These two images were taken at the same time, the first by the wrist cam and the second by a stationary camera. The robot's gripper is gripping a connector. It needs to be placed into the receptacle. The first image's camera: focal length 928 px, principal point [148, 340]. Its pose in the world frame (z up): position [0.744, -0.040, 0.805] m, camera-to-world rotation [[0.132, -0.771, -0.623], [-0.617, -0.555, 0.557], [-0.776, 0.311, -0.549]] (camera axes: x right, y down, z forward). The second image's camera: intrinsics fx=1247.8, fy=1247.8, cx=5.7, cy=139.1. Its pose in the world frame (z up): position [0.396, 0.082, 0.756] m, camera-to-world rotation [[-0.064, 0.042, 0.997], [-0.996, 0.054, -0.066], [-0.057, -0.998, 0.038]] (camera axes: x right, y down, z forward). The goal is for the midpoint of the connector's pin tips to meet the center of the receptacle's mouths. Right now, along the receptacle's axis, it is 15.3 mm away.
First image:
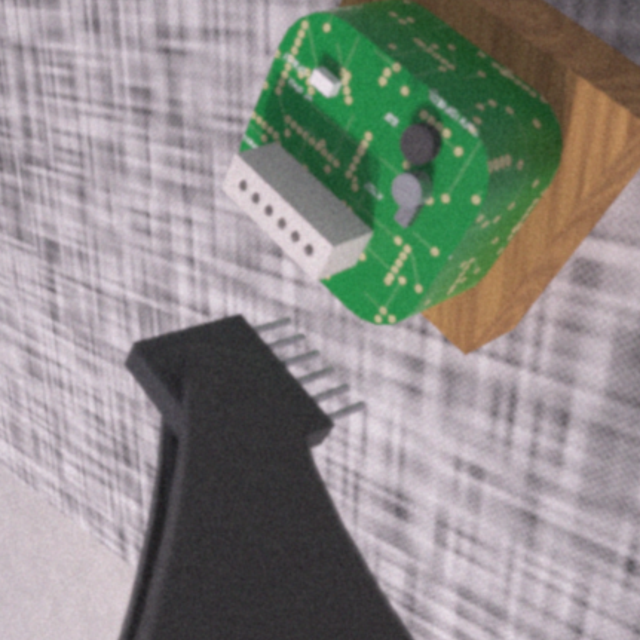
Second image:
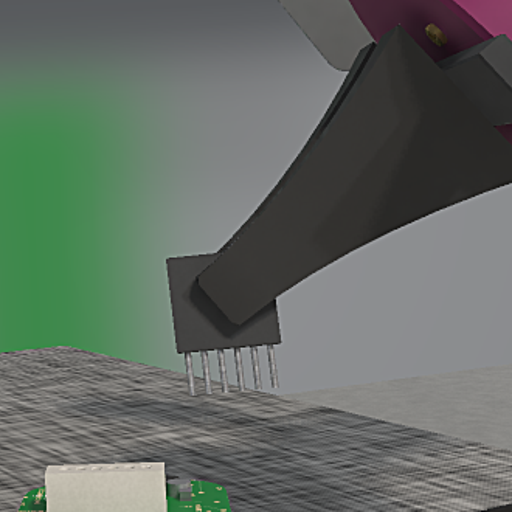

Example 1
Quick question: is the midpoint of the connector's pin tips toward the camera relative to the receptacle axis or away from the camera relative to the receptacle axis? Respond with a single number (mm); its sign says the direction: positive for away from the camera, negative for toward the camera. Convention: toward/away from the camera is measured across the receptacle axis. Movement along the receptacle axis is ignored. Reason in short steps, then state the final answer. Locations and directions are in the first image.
The first image: leading end at [324, 362], receptacle at [274, 216]
The second image: leading end at [233, 391], receptacle at [104, 467]
Let g be the gap along the axis, d the offset away from the first image's camera, and s the offset downward in the first image
s ≈ 24.4 mm
In the first image it looks -0.4 mm out along the axis: 0.73 g + 0.68 d - 0.07 s = -0.4
In the second image it looks 14.5 mm out along the axis: 0.98 g - 0.18 d - 0.12 s = 14.5
Solving: g = 15.1 mm, d = -14.3 mm
=> -14.3
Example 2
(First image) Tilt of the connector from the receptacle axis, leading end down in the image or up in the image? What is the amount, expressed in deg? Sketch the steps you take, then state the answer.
Leading end at [324, 362]
20 mm back along its center line: [225, 395]
If it were straight, that would be at [226, 409]
The difference has a component of 13.8 px up in the image
At about 7.35 px/mm, that's 13.8 / 7.35 = 1.9 mm
Its tail end leans asin(1.9 / 20) = 5° that way, so its leading end points down in the image
=> down, 5°
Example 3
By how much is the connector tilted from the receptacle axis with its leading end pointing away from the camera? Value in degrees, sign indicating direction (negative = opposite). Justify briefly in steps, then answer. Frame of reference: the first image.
If it were straight, the connector would be seen about 47° from end-on
It's seen about 44° from end-on
Its tail end leans 47 - 44 = 3° toward the camera, so its leading end points away from the camera
=> 3
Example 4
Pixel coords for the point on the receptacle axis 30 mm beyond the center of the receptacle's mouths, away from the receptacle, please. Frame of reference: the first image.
[136, 263]
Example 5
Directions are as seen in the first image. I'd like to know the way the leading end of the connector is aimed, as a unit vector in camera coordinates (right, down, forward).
[0.78, -0.21, 0.59]
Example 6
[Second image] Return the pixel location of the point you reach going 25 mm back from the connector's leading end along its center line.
[219, 274]
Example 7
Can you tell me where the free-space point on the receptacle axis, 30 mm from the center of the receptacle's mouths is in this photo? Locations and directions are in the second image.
[96, 328]
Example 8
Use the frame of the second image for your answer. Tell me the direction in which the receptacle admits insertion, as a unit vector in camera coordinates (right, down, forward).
[0.06, 1.00, -0.04]
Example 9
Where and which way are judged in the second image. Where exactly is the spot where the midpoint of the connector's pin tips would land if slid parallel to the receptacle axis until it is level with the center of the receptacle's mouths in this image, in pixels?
[238, 464]
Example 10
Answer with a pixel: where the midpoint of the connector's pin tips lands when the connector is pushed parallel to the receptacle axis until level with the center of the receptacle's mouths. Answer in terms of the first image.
[389, 330]
